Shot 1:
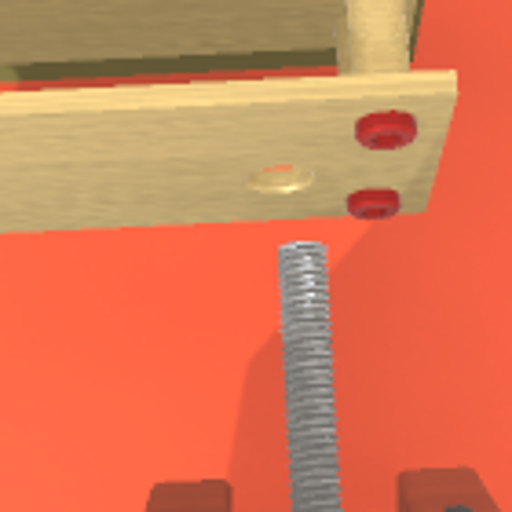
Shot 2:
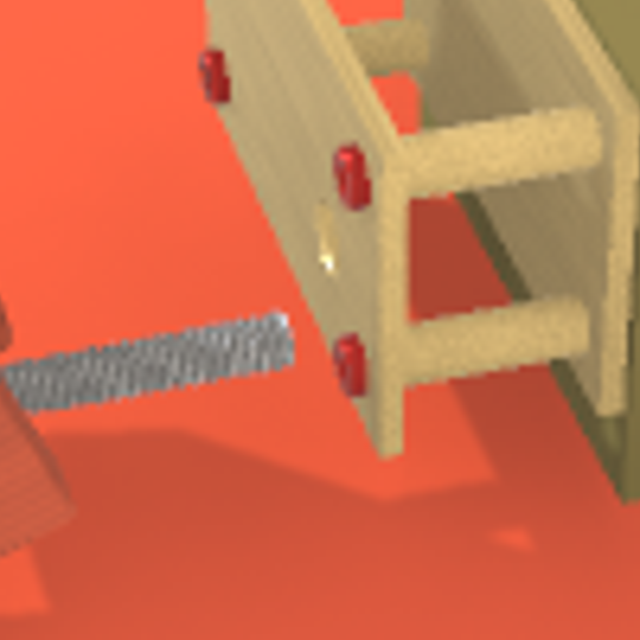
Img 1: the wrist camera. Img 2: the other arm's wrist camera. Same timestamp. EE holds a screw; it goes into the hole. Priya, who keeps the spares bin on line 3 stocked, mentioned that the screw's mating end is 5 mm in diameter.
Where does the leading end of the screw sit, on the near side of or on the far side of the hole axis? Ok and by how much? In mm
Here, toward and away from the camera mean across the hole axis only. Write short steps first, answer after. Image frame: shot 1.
Shot 1: tip at (301, 247), hole at (279, 179)
Shot 2: tip at (287, 339), hole at (328, 239)
Let g be the gap along the axis, d the offset away from shot 1's camera, and s the offset to the right in shot 1
s ≈ 1.8 mm
In shot 1 it looks 6.7 mm out along the axis: 0.94 g + 0.34 d = 6.7
In shot 2 it looks 7.5 mm across the axis (down is positive): 0.8 d + 0.6 s = 7.5
Solving: g = 4.2 mm, d = 8.0 mm
=> Far side, 8.0 mm

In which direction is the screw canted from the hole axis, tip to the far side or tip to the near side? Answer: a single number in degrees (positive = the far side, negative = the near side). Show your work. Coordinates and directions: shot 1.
If it were straight, the screw would be seen about 73° from end-on
It's seen about 73° from end-on
Its tail end leans 73 - 73 = 0°
=> 0

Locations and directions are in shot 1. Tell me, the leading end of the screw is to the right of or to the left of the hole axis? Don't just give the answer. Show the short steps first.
Tip at (301, 247), hole at (279, 179)
Gap along the axis ≈ 4.2 mm
Pushed straight in, it lands at (299, 207)
Its miss has a component of 18.8 px right
Scale that way ≈ 10.5 px/mm
Offset = 18.8 / 10.5 = 1.8 mm
=> Right

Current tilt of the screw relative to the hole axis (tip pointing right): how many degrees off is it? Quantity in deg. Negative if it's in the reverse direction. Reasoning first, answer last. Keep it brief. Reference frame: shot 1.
Tip at (301, 247)
20 mm back along its center line: (313, 458)
If it were straight, that would be at (314, 458)
The difference has a component of 0.6 px left
At about 10.99 px/mm, that's 0.6 / 10.99 = 0.1 mm
Its tail end leans asin(0.1 / 20) = 0° that way
=> 0
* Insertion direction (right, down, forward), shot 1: [-0.04, -0.92, 0.39]
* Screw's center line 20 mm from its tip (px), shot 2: (50, 383)
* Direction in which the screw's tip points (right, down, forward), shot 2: [0.96, -0.18, 0.20]
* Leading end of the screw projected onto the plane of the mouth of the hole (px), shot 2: (335, 330)
